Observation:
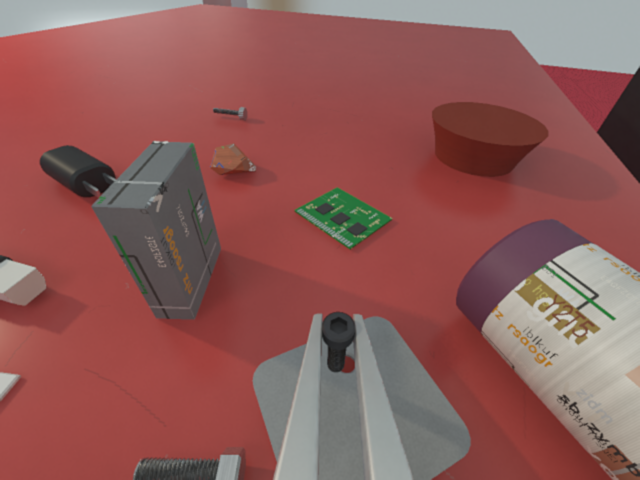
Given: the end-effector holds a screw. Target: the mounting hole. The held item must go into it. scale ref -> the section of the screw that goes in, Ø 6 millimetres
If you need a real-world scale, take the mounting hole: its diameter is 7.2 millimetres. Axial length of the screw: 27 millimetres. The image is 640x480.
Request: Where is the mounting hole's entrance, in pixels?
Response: (346, 362)

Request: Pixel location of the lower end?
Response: (335, 364)

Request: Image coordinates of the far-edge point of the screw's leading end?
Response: (337, 355)

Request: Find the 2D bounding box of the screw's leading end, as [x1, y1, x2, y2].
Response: [327, 355, 344, 372]

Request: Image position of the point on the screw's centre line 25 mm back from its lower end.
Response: (338, 328)

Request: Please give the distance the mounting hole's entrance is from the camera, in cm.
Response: 12.3 cm

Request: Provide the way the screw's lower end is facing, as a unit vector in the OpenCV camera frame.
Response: [0.00, 0.69, 0.73]

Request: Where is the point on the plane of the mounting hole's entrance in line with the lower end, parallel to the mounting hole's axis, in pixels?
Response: (334, 376)

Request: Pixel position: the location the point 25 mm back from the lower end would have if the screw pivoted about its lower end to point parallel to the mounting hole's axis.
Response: (341, 322)

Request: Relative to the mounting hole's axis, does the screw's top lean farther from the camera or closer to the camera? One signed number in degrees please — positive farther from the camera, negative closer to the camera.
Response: -4

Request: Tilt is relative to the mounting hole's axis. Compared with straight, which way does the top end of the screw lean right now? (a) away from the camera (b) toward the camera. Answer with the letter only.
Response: b

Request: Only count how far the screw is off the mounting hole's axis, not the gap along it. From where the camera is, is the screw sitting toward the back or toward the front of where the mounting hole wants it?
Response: front

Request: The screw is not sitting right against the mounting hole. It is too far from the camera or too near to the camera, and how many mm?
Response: Too near to the camera, by 5.9 mm.

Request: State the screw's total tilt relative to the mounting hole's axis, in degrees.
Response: 4°
